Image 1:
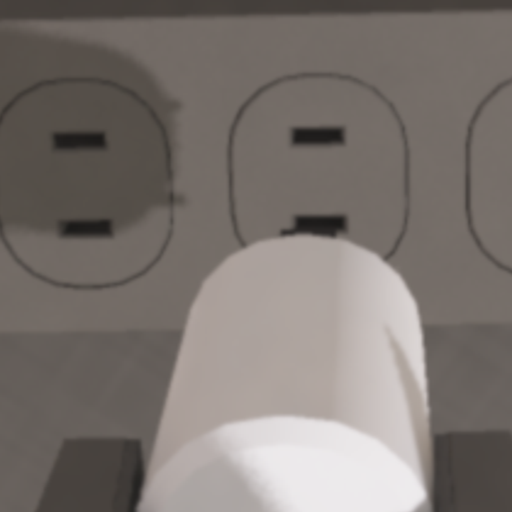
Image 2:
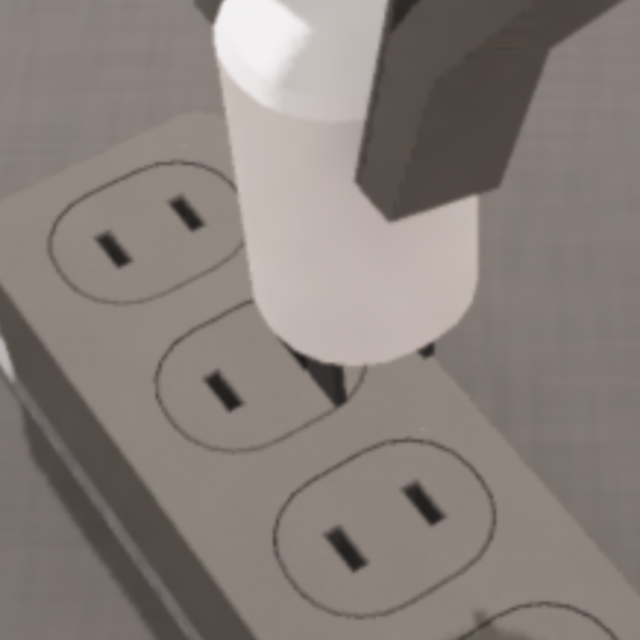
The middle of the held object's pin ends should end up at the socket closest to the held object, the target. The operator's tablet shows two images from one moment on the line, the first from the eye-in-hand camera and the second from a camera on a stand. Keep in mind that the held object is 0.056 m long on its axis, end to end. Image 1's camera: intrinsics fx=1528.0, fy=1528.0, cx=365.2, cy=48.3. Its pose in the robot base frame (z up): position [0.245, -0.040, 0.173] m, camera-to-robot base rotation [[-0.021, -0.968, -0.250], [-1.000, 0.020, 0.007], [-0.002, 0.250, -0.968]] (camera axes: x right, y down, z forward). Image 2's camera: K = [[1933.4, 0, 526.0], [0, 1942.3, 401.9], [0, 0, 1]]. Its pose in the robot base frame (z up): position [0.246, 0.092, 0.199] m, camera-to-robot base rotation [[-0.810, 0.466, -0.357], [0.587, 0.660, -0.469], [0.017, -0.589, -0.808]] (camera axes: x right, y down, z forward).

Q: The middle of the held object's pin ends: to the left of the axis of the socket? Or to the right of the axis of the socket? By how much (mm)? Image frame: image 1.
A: Right, 0.2 mm

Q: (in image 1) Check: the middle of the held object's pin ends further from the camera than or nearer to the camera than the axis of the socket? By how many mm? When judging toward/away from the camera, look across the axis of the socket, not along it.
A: 0.0 mm
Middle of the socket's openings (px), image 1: (318, 180)
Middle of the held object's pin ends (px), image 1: (310, 285)
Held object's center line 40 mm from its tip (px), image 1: (294, 465)
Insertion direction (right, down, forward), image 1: [0.00, -0.25, 0.97]
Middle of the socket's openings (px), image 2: (385, 525)
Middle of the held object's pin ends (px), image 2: (372, 366)
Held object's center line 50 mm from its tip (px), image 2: (348, 65)
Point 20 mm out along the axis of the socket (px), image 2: (378, 441)
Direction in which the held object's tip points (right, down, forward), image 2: [-0.02, 0.59, 0.81]
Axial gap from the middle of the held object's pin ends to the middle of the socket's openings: 35.8 mm
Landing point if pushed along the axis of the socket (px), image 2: (384, 524)
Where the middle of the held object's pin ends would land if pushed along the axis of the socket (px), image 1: (320, 180)
